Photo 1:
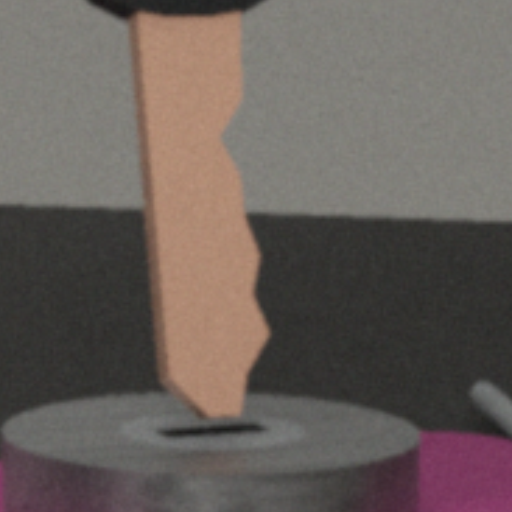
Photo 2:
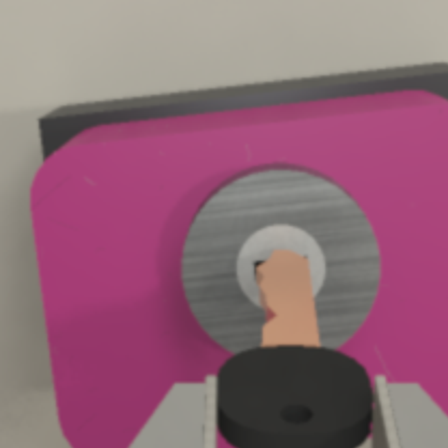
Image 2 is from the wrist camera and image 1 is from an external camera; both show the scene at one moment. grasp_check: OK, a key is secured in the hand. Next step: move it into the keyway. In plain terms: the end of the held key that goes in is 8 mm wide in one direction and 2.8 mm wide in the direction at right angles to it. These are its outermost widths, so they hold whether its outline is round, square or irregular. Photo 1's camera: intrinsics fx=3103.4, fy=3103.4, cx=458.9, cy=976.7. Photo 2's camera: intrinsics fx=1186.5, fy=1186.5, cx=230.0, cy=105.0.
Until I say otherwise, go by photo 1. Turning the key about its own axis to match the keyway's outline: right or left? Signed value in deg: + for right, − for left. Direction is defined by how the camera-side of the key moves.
+7
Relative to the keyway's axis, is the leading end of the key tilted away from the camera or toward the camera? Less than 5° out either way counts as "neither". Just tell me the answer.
Toward
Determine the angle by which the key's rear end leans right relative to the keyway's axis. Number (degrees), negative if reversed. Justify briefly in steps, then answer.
Leading end at [219, 417]
20 mm back along its center line: [196, 142]
If it were straight, that would be at [219, 141]
The difference has a component of 24.0 px left
At about 13.75 px/mm, that's 24.0 / 13.75 = 1.7 mm
Its rear end leans asin(1.7 / 20) = 5° that way, so its leading end points right
So: -5
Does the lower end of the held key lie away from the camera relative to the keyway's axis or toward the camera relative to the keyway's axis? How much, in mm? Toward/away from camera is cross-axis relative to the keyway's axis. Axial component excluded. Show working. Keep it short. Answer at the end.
Photo 1: leading end at [219, 417], keyway at [212, 431]
Photo 2: leading end at [281, 257], keyway at [280, 268]
Let g be the gap along the axis, d the offset away from photo 1's camera, and s the offset to the right in photo 1
s ≈ 0.6 mm
In photo 1 it looks 1.0 mm out along the axis: 0.98 g + 0.19 d = 1.0
In photo 2 it looks -1.6 mm out along the axis: 0.22 g + 0.89 d - 0.4 s = -1.6
Solving: g = 1.4 mm, d = -1.9 mm
So: 1.9 mm toward
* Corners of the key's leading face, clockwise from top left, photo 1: [199, 419], [209, 416], [240, 414], [229, 417]
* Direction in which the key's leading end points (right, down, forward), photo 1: [0.08, 0.99, 0.13]
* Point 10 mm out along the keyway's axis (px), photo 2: [282, 283]
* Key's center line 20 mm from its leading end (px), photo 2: [287, 323]
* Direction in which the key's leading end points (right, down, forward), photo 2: [0.00, -0.34, 0.94]
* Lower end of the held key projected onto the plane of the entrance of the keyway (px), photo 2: [281, 255]
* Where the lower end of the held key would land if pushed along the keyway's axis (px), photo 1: [219, 436]
